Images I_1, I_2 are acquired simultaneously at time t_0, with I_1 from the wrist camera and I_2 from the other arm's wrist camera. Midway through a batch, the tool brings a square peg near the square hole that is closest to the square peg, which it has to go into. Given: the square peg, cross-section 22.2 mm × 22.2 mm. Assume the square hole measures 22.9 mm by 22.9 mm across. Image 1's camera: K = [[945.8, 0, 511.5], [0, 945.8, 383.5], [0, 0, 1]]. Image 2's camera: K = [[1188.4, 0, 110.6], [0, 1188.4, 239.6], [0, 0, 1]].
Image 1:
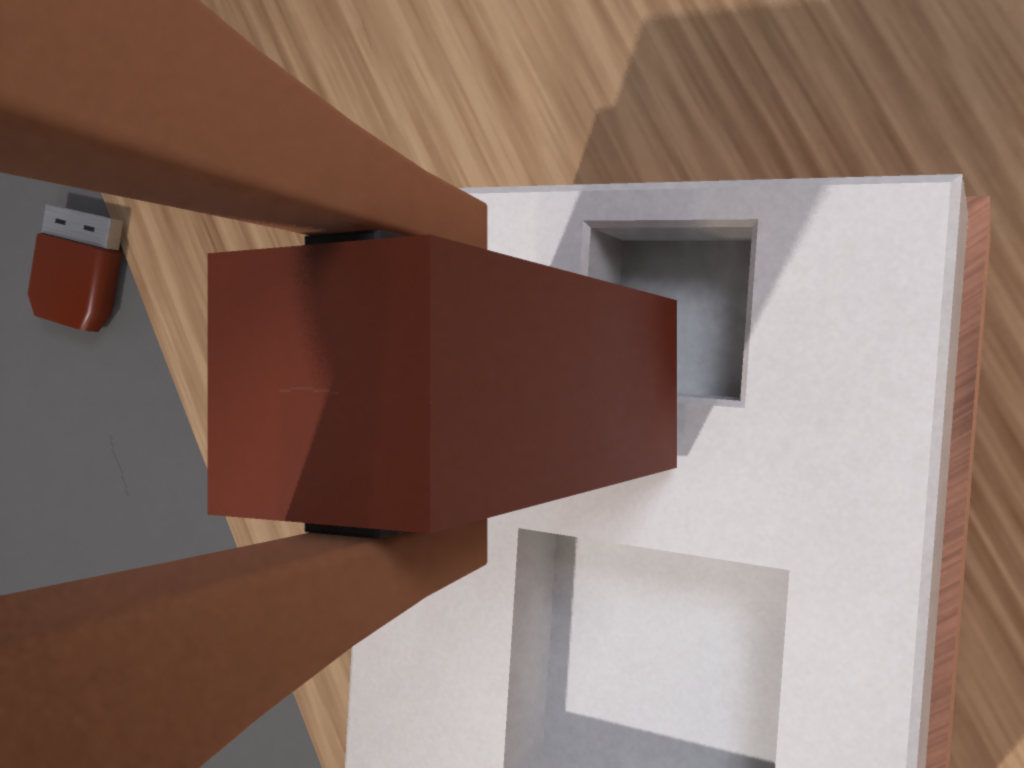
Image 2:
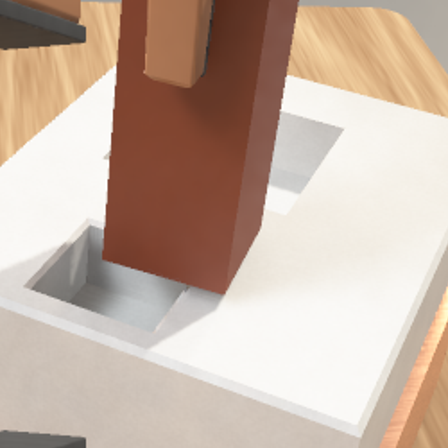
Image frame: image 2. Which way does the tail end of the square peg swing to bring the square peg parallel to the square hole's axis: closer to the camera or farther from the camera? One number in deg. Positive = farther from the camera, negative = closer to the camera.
0
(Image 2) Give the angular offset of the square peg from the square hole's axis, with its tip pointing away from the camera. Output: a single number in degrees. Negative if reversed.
0
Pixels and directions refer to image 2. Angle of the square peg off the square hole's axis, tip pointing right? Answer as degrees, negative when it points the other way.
0
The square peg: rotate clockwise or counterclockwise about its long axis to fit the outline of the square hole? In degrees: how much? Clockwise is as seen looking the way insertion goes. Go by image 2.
clockwise, 4°
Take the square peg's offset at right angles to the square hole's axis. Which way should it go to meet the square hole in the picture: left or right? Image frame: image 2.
Left
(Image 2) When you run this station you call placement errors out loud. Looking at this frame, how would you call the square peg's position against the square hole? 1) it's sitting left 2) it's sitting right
2
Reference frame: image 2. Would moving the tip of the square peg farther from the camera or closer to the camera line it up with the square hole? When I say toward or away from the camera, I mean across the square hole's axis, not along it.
closer
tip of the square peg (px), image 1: x=598, y=384
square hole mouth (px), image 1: x=660, y=310
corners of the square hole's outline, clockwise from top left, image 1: x=588, y=226, x=750, y=225, x=738, y=400, x=577, y=388
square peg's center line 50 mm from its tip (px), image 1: x=394, y=384
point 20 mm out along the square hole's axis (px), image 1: x=607, y=298
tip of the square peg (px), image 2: x=183, y=243
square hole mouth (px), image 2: x=119, y=271
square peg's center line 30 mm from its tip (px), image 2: x=202, y=93
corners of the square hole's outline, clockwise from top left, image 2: x=90, y=220, x=204, y=258, x=152, y=329, x=29, y=285
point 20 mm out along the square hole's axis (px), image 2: x=127, y=174
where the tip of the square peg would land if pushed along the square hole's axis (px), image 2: x=182, y=254
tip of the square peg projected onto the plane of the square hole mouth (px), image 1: x=604, y=384
